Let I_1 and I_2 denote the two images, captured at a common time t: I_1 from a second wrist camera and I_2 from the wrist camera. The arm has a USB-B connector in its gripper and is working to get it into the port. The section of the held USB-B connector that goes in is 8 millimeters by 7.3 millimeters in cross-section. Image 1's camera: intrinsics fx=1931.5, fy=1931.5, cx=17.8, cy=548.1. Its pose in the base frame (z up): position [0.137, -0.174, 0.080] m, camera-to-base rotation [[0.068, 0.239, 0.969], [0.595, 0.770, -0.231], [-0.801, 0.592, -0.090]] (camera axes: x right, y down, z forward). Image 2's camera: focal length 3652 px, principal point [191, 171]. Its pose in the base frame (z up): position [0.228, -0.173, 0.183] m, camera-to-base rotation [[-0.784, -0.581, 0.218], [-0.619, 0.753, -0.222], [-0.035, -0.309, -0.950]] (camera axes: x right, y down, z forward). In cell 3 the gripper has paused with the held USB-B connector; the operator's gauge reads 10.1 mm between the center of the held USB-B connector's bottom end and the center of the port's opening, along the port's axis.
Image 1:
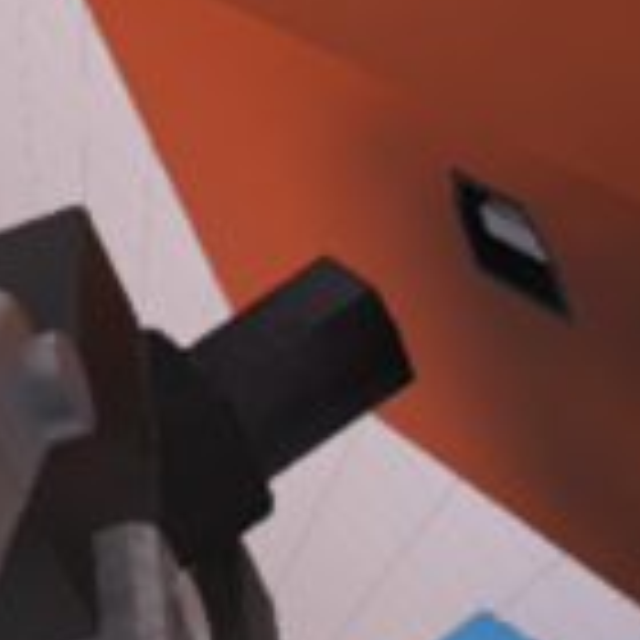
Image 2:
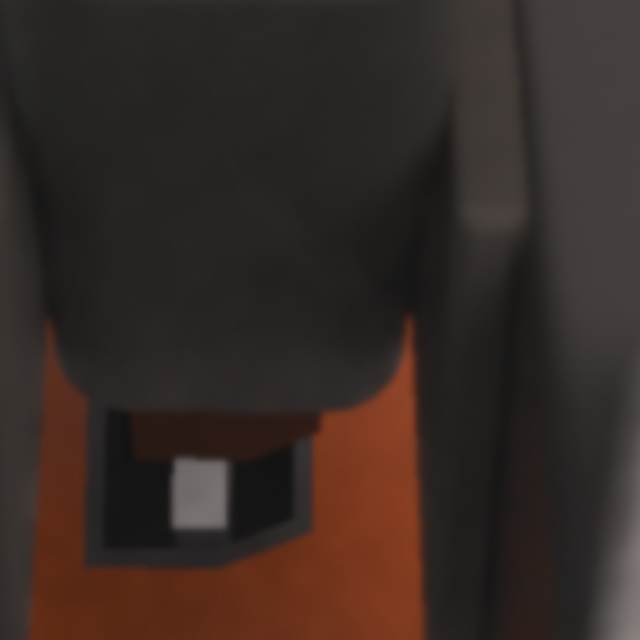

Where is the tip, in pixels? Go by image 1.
[367, 311]
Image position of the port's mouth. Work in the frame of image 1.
[505, 242]
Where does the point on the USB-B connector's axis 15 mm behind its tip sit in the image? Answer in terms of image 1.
[175, 442]
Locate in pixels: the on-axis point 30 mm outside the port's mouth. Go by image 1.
[134, 518]
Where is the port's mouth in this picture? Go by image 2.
[199, 448]
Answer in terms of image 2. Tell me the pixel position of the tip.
[228, 364]
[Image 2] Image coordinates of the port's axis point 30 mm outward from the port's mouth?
[171, 241]
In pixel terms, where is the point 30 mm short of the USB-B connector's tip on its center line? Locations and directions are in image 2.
[231, 101]
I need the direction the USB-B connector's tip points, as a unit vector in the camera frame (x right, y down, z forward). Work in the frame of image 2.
[0.01, 0.33, 0.94]
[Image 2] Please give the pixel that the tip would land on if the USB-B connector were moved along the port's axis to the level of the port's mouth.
[234, 426]
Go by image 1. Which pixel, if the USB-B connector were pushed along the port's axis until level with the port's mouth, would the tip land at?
[490, 219]
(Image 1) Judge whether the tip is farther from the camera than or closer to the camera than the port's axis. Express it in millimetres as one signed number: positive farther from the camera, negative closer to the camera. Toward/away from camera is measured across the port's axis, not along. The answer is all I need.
-0.2
